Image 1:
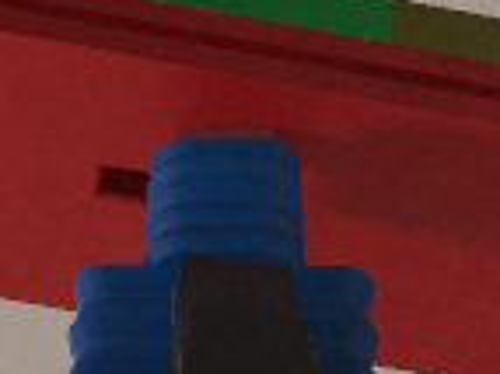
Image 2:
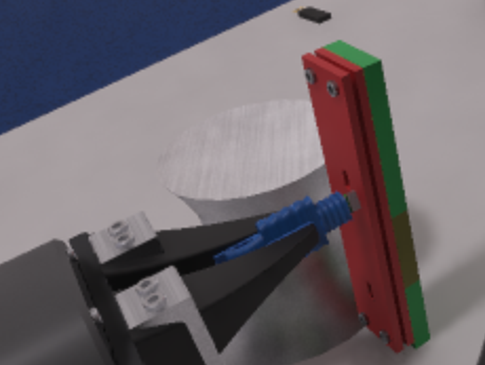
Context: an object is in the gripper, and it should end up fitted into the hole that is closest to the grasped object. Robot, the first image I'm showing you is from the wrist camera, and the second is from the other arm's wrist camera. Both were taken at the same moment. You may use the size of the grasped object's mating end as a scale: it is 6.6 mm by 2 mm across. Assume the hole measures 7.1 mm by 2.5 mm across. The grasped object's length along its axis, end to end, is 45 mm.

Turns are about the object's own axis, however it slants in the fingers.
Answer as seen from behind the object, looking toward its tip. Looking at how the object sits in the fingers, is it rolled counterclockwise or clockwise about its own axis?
Counterclockwise
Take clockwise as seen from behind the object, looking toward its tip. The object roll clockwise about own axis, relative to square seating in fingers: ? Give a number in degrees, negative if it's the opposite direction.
-9.4
